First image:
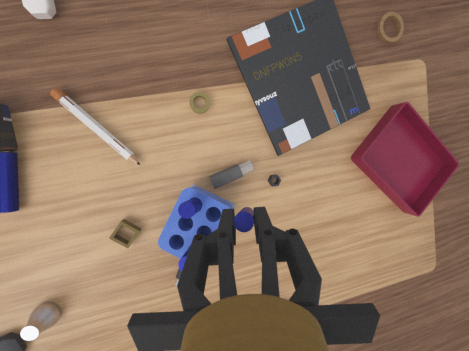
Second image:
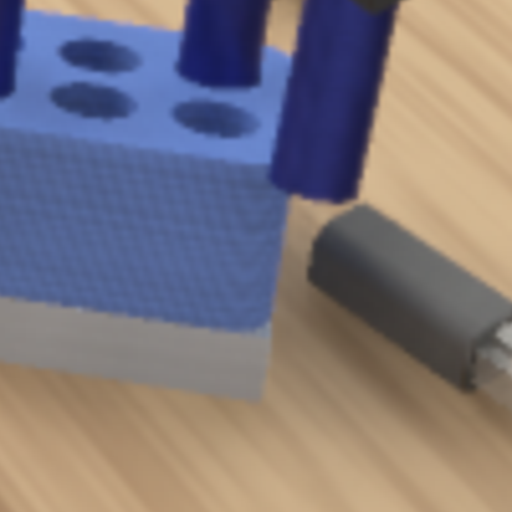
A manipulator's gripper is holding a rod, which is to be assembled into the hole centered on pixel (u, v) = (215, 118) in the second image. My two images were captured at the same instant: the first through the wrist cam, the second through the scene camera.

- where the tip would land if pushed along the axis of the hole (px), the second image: [309, 204]
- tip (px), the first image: [247, 214]
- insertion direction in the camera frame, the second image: [-0.09, 0.94, 0.32]
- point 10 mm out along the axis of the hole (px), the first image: [211, 216]
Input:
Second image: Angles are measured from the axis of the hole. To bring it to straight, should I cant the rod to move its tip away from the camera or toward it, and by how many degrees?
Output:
Tip away from the camera, 6°
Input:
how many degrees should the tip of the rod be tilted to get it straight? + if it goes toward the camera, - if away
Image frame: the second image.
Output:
-6°
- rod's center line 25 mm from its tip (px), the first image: [245, 217]
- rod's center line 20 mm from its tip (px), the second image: [338, 65]
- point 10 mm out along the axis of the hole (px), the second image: [224, 63]
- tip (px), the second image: [312, 186]
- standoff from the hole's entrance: 0.3 cm
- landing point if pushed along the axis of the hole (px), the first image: [247, 213]
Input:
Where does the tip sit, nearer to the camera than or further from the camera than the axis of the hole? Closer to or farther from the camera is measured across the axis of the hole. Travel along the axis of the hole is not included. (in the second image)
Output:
nearer
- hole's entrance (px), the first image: [213, 214]
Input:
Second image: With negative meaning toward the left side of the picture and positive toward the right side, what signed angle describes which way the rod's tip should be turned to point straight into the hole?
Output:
+3°
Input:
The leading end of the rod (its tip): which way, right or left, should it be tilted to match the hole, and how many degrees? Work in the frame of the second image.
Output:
Right, 3°
